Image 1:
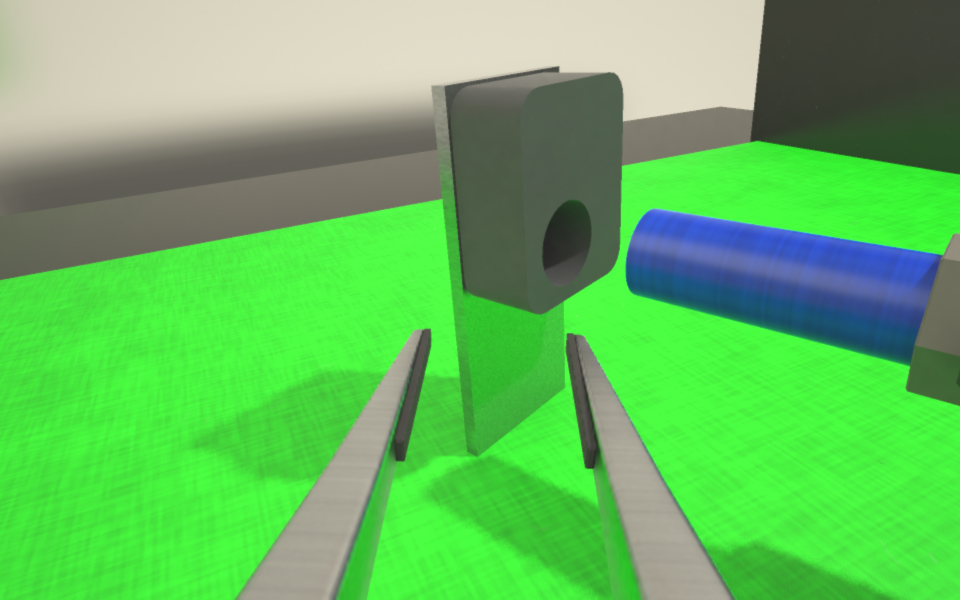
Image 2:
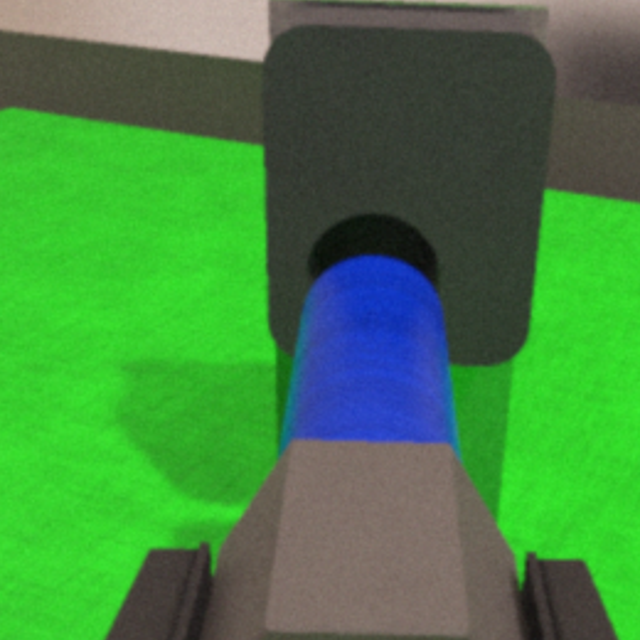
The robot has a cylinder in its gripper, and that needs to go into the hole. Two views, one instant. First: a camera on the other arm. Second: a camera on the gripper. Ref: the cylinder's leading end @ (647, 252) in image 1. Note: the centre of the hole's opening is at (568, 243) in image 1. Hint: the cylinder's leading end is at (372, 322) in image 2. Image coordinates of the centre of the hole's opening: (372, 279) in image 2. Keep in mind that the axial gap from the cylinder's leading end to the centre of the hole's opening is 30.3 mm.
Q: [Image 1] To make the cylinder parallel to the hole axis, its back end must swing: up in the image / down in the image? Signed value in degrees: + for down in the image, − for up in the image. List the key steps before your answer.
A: Leading end at (647, 252)
50 mm back along its center line: (815, 288)
If it were straight, that would be at (815, 284)
The difference has a component of 3.4 px down in the image
At about 3.7 px/mm, that's 3.4 / 3.7 = 0.9 mm
Its back end leans asin(0.9 / 50) = 1° that way, so its leading end points up in the image
So: -1
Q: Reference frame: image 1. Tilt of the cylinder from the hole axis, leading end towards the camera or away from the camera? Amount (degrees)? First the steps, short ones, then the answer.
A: Leading end at (647, 252)
50 mm back along its center line: (815, 288)
If it were straight, that would be at (815, 284)
The difference has a component of 0.5 px away from the camera
At about 0.79 px/mm, that's 0.5 / 0.79 = 0.6 mm
Its back end leans asin(0.6 / 50) = 1° that way, so its leading end points towards the camera
So: towards, 1 degree
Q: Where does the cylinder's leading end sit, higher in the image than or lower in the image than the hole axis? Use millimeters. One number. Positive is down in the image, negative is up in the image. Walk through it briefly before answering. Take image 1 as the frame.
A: Leading end at (647, 252), hole at (568, 243)
Gap along the axis ≈ 30.3 mm
Pushed straight in, it lands at (568, 237)
Its miss has a component of 5.8 px up in the image
Scale that way ≈ 2.85 px/mm
Offset = 5.8 / 2.85 = 2.0 mm
So: -2.0
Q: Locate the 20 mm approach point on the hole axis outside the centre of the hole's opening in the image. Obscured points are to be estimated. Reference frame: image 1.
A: (618, 253)
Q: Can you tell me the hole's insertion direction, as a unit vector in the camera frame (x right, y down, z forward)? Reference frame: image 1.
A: [-0.76, -0.22, 0.62]
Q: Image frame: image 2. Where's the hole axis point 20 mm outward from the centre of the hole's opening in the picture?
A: (371, 312)
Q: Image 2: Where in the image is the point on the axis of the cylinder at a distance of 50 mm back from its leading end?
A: (369, 451)
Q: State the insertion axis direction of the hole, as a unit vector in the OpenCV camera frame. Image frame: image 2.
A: [-0.01, -0.47, 0.88]
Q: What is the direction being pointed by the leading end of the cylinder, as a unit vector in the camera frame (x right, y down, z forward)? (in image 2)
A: [-0.01, -0.49, 0.87]
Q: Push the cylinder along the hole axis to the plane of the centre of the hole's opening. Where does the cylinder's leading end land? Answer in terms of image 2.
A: (374, 270)
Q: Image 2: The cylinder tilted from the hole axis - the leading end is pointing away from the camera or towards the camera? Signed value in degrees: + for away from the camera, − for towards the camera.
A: -1
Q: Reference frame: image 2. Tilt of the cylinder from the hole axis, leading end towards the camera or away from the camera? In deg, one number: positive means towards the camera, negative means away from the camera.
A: 1
